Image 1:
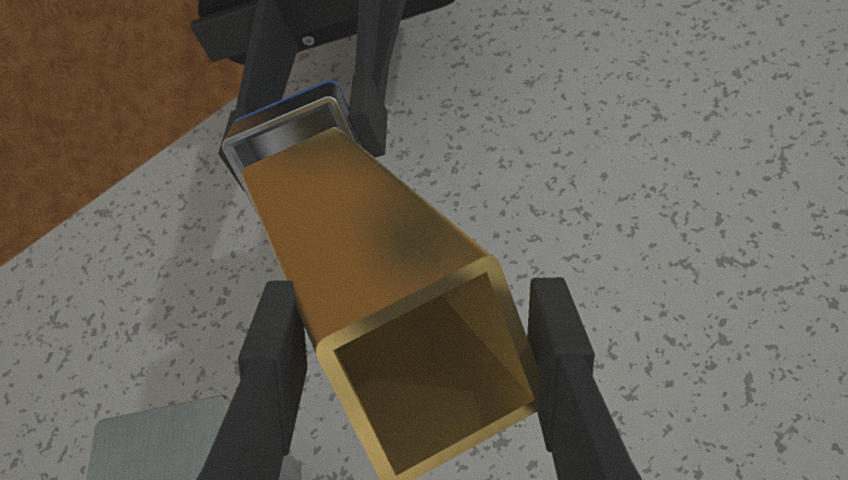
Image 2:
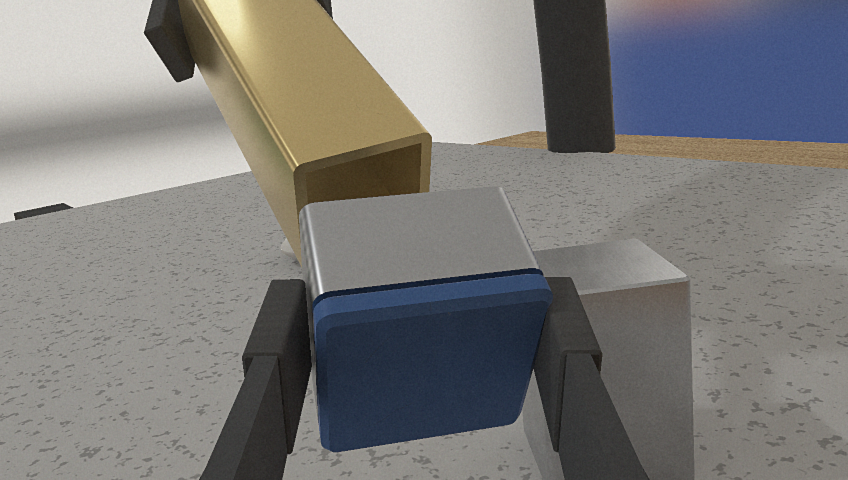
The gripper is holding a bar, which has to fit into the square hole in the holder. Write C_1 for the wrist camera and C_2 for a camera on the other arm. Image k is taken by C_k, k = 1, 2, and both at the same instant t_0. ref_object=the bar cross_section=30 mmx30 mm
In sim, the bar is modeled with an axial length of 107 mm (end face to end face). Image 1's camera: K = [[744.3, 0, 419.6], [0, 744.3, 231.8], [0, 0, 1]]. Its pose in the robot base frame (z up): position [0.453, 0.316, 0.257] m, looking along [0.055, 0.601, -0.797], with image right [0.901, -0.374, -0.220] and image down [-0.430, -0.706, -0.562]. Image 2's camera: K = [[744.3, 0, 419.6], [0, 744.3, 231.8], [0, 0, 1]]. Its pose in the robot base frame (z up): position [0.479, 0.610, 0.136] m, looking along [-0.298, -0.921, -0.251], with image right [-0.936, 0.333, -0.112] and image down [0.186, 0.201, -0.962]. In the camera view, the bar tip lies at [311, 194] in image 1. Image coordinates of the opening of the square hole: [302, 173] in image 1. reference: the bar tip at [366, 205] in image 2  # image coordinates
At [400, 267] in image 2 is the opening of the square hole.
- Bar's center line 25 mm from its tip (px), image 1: [329, 220]
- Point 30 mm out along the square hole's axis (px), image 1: [296, 208]
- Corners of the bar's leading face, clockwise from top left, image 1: [238, 170], [339, 124], [378, 217], [285, 262]
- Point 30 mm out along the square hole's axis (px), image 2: [373, 171]
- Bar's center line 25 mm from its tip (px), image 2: [324, 142]
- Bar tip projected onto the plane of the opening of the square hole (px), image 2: [383, 273]
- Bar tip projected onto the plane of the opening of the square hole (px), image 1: [314, 172]

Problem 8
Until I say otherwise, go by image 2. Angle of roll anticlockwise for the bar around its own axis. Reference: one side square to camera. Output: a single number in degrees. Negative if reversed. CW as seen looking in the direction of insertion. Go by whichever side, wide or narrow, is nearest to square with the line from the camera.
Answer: 24

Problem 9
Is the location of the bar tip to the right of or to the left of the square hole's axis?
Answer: Left

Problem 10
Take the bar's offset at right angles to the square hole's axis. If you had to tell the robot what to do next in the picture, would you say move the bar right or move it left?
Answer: I'd say move it right.

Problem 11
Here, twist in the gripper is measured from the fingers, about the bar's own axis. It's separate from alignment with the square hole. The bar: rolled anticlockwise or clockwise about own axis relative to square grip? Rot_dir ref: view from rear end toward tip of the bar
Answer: Anticlockwise

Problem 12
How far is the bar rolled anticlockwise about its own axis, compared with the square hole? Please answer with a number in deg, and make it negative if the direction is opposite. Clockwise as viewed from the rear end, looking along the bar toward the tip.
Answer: -2

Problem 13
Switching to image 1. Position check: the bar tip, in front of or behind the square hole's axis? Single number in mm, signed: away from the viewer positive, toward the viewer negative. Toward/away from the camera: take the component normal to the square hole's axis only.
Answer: -0.9

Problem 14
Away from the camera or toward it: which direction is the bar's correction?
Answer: Away from the camera.
